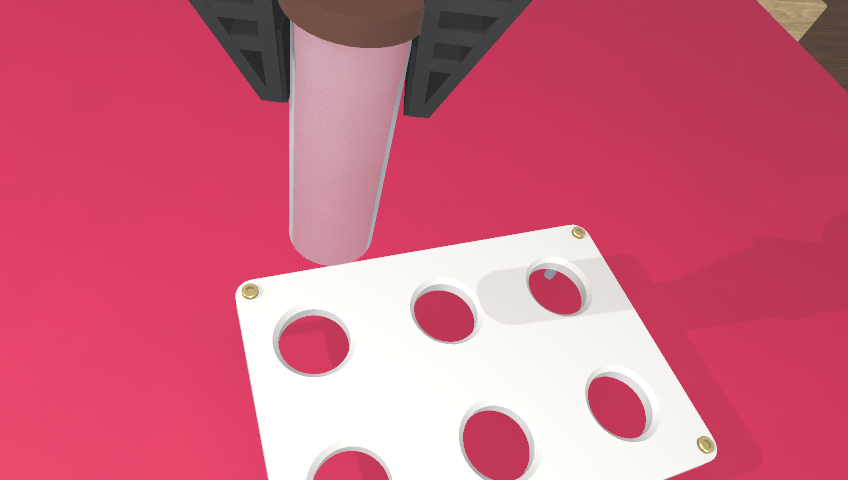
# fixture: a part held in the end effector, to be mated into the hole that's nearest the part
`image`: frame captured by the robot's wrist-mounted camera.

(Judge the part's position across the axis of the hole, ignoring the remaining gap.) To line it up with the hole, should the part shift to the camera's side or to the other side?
the camera's side
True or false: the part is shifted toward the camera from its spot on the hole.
False
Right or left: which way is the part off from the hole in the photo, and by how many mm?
Right, 0.9 mm
